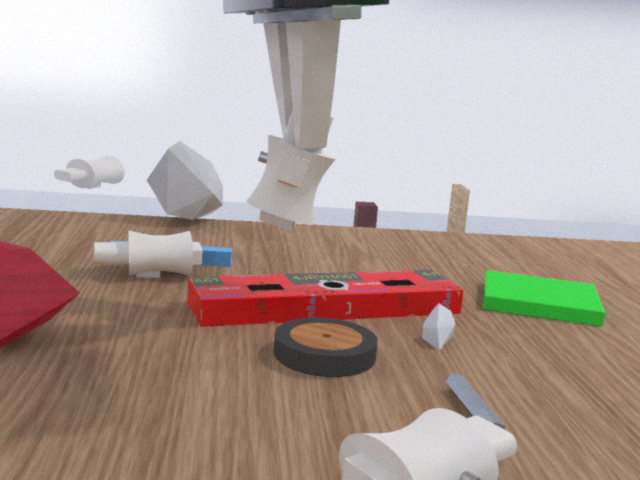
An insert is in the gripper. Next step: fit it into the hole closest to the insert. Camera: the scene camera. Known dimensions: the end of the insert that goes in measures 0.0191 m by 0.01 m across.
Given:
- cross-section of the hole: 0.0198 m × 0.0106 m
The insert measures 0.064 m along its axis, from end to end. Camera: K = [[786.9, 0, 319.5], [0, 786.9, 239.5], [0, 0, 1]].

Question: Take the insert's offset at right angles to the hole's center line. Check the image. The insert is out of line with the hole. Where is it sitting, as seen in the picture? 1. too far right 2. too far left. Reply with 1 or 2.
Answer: 1
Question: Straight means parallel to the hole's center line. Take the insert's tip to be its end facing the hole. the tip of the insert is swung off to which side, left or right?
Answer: left
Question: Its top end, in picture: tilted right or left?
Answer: right
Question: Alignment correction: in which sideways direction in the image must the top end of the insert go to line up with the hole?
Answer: Left
